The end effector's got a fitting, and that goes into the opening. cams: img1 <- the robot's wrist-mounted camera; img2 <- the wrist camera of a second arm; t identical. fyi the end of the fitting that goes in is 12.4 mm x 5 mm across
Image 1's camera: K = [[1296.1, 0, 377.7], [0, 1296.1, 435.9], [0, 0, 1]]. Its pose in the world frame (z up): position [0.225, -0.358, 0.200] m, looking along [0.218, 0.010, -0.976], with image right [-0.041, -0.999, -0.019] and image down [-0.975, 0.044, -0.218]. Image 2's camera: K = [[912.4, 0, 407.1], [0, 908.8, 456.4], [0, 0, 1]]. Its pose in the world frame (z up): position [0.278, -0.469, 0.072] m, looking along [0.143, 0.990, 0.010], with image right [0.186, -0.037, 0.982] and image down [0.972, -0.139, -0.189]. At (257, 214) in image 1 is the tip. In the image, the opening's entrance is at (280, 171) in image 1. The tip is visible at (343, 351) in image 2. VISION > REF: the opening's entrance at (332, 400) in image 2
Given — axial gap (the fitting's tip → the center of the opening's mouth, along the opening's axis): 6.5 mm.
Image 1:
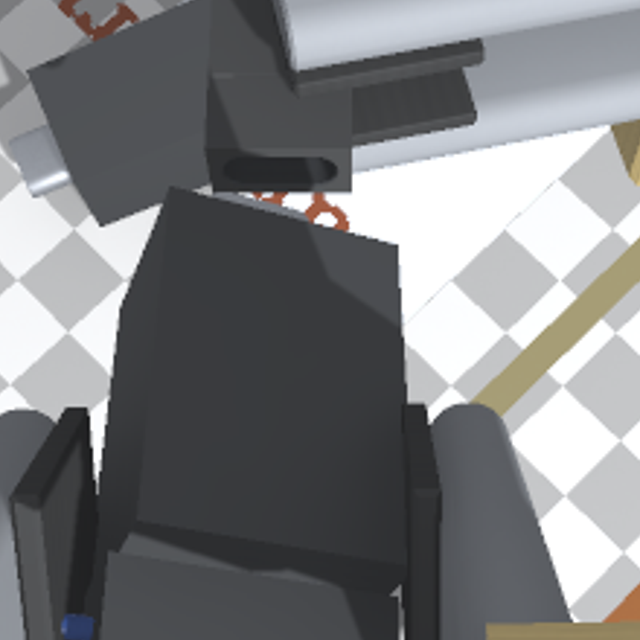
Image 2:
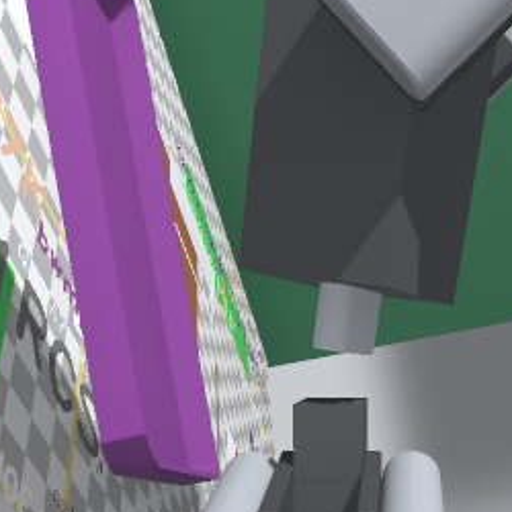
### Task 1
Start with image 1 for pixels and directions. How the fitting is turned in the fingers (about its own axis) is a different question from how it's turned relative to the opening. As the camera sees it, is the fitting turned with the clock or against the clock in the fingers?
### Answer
with
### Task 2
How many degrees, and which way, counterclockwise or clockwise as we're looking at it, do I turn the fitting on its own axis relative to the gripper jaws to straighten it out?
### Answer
22 degrees counterclockwise
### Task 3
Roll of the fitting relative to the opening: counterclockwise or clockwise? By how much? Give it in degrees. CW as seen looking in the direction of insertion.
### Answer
clockwise, 22 degrees
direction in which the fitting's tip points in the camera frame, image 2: [-0.14, 0.98, 0.12]
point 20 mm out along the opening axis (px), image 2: (331, 248)
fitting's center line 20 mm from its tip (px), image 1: (251, 365)
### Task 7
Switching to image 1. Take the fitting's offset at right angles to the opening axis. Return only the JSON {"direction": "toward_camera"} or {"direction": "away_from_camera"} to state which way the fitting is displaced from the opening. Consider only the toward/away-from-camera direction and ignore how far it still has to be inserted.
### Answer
{"direction": "toward_camera"}
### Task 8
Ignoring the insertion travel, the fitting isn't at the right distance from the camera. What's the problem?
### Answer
It's too close to the camera.
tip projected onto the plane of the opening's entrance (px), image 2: (343, 399)
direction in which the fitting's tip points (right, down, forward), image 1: [-0.02, -0.85, 0.52]
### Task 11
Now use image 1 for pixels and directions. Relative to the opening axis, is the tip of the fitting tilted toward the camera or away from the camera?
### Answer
away
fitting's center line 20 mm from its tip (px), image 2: (363, 202)
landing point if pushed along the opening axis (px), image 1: (258, 164)
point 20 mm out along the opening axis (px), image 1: (276, 330)
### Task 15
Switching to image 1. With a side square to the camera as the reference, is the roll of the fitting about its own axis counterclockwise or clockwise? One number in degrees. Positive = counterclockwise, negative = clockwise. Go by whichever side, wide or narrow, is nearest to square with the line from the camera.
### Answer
-17
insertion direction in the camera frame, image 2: [0.00, 0.99, 0.12]
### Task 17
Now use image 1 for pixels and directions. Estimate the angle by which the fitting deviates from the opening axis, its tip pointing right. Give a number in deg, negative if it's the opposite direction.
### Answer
0
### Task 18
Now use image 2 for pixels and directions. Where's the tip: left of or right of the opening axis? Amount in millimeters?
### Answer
right, 2 mm
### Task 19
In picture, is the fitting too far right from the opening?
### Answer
Yes
